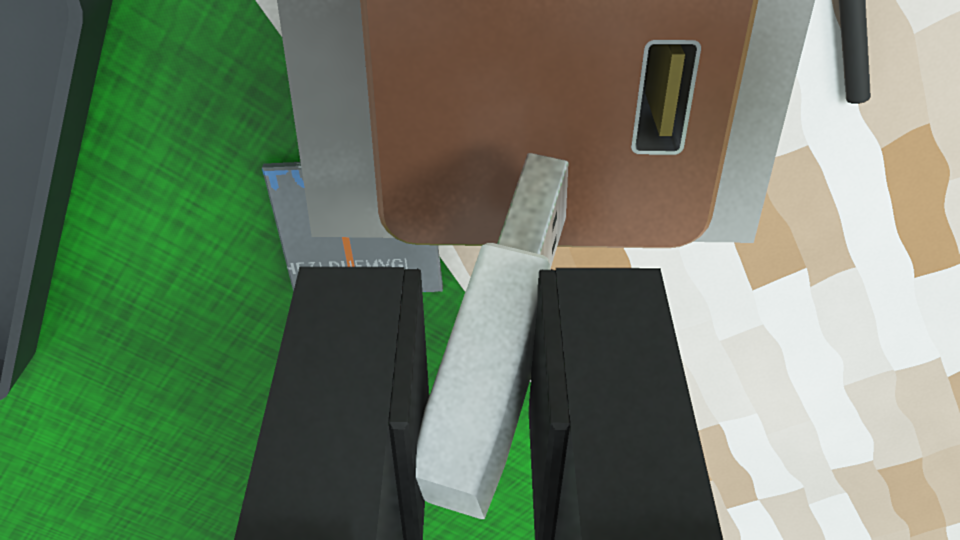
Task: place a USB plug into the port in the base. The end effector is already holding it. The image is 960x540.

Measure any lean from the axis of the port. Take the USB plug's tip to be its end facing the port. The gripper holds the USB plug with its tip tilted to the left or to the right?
The tip is tilted to the right.
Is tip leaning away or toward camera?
toward
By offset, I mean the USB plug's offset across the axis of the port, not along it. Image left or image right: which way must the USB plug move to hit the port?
Image right
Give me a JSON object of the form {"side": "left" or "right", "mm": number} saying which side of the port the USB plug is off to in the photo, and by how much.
{"side": "left", "mm": 14.4}
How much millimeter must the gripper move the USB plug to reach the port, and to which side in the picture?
14.4 mm to the right
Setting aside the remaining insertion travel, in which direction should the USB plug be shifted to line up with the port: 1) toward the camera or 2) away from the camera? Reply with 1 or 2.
1
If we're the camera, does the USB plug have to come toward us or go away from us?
toward us
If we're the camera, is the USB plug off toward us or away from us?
away from us
